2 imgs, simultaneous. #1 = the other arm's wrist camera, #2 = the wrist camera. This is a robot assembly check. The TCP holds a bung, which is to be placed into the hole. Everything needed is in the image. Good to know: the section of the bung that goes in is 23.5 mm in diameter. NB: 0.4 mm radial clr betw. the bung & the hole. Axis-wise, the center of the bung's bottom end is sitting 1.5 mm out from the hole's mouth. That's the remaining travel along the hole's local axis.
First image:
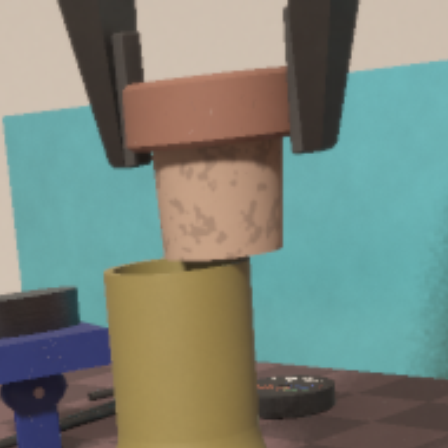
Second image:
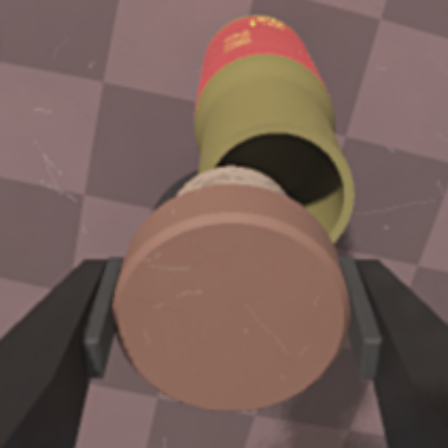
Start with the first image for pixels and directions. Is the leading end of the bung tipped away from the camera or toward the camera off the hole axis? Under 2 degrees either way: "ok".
ok
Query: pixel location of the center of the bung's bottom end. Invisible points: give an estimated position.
(223, 252)
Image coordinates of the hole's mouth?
(176, 264)
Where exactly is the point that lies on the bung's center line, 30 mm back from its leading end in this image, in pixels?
(213, 82)
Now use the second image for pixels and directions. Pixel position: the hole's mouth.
(275, 198)
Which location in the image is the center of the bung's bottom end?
(231, 226)
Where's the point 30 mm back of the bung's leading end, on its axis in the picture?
(231, 320)
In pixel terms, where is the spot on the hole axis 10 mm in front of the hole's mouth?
(279, 223)
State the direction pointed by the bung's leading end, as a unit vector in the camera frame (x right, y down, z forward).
[0.00, -0.43, 0.90]
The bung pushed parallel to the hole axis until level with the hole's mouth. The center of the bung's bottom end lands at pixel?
(231, 222)
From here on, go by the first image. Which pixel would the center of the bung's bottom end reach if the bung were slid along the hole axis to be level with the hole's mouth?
(223, 260)
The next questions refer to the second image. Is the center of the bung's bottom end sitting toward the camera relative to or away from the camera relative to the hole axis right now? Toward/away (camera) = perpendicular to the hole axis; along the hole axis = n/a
away
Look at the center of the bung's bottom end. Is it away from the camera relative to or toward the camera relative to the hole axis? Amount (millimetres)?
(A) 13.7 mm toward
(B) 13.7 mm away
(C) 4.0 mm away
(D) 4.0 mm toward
C
